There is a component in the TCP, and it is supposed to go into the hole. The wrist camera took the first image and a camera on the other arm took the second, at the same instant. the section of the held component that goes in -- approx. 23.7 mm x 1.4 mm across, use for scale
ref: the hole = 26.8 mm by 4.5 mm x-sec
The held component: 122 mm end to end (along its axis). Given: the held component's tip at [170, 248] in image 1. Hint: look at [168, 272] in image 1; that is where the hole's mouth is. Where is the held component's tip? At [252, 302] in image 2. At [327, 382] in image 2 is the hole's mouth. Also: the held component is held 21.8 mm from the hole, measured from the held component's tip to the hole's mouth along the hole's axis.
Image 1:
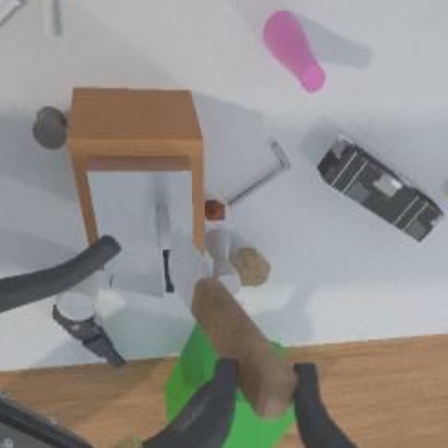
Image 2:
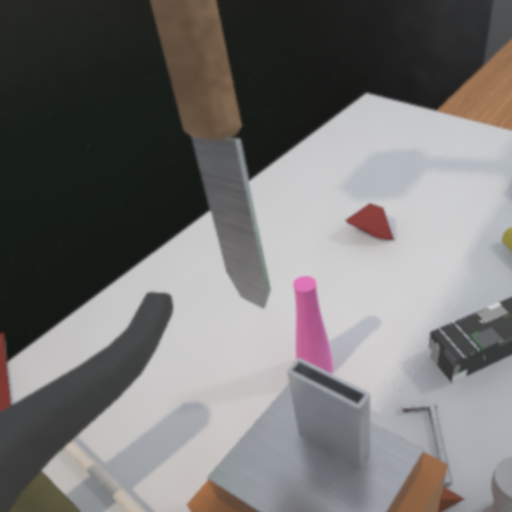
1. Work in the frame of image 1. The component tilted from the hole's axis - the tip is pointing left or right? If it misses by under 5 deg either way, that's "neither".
Left
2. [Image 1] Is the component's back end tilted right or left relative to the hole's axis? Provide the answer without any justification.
Right
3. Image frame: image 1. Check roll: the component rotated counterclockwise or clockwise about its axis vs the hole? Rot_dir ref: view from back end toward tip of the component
Clockwise
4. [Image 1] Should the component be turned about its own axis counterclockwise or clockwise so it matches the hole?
Counterclockwise
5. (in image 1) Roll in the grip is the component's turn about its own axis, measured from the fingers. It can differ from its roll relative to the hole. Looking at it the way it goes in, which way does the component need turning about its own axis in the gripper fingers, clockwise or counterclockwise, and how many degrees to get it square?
11° counterclockwise
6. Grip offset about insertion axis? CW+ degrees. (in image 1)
+11°
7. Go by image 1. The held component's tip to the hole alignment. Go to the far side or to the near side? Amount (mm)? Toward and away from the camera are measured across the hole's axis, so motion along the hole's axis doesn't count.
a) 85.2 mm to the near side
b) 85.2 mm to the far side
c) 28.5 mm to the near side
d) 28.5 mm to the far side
d
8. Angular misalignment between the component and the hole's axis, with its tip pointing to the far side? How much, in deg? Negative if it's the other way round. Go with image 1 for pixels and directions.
+12
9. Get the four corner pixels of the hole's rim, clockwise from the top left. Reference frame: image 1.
[162, 250], [171, 249], [174, 292], [166, 293]
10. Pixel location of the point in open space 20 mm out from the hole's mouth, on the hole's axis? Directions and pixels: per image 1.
[171, 296]
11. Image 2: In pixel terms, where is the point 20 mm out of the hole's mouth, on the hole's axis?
[323, 343]
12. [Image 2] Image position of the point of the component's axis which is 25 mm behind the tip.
[235, 229]
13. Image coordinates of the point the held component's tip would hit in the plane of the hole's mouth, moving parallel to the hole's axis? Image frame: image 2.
[262, 346]
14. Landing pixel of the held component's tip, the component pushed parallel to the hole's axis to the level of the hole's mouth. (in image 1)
[167, 222]
